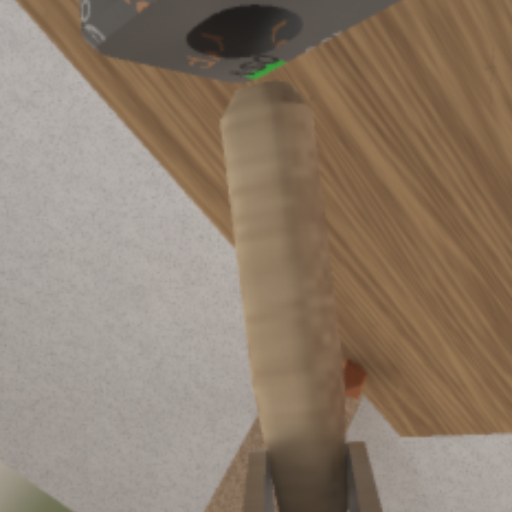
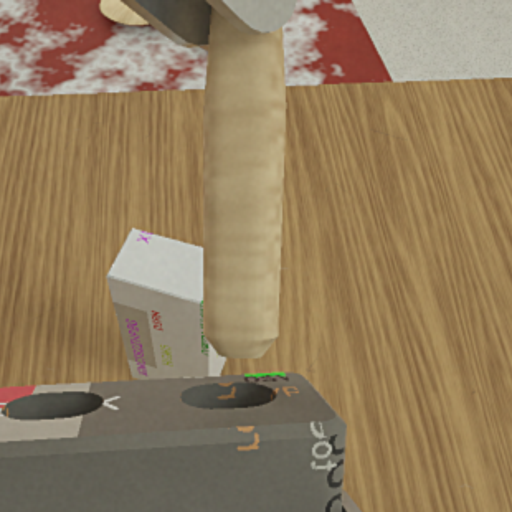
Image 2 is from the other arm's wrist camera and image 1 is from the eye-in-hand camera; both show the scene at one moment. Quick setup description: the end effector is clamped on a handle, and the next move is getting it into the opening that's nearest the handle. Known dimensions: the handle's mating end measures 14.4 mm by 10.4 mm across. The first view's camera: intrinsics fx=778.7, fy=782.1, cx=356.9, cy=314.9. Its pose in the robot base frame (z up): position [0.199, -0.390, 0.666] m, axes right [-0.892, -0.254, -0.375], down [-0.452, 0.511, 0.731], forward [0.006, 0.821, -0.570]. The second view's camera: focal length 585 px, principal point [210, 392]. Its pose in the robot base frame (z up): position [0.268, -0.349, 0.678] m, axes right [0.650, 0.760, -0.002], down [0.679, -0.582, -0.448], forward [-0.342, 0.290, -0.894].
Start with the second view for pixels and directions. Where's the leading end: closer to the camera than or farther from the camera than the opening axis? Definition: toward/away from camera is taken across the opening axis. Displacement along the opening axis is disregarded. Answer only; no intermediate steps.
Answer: farther
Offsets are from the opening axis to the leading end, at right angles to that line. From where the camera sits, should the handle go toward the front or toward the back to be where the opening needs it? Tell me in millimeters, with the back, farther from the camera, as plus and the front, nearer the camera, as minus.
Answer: -5 mm
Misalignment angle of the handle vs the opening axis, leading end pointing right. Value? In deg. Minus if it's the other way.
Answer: -1.2
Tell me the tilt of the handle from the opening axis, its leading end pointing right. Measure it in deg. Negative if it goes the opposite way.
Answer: -1.2
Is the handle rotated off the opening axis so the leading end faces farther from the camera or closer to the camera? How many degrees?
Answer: closer, 3.6°
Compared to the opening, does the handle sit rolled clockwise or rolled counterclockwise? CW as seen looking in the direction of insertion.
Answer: clockwise
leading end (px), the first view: [263, 89]
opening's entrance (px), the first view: [244, 33]
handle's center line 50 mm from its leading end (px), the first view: [302, 419]
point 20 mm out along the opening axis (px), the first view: [257, 170]
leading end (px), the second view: [240, 354]
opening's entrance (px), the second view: [228, 394]
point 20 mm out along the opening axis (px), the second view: [227, 289]
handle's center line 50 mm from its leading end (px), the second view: [245, 67]
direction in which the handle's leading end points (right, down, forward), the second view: [0.00, 0.96, 0.28]
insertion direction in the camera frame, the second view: [0.02, 0.94, 0.33]
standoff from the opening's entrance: 6 mm
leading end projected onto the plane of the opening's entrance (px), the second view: [240, 385]
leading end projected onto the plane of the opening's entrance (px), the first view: [259, 48]
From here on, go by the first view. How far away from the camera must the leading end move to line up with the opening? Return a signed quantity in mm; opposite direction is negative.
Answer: -6
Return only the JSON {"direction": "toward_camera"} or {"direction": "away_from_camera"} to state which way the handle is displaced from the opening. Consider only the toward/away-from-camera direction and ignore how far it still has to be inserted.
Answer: {"direction": "away_from_camera"}
